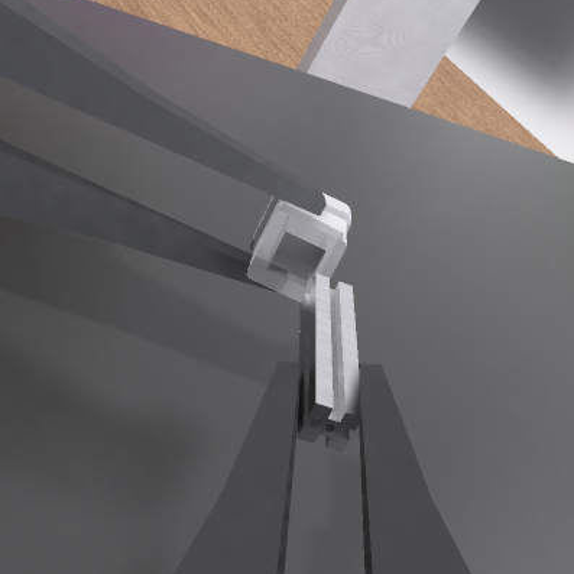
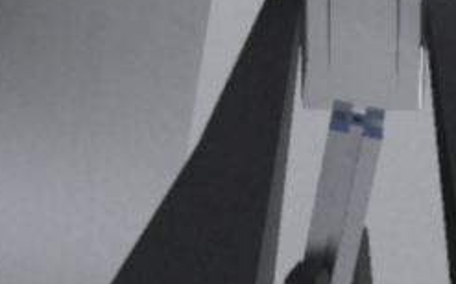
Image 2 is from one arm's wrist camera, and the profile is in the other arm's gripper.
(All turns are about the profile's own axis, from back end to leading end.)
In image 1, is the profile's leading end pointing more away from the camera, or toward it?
Away
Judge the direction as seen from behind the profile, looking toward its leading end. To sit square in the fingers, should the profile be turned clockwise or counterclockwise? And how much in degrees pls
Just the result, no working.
Counterclockwise, 22°
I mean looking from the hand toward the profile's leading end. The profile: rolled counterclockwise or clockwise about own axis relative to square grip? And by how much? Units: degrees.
Clockwise, 22°
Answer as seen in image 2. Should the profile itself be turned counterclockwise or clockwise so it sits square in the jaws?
Clockwise
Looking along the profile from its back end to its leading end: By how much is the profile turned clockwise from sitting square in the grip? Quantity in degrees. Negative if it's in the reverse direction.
22
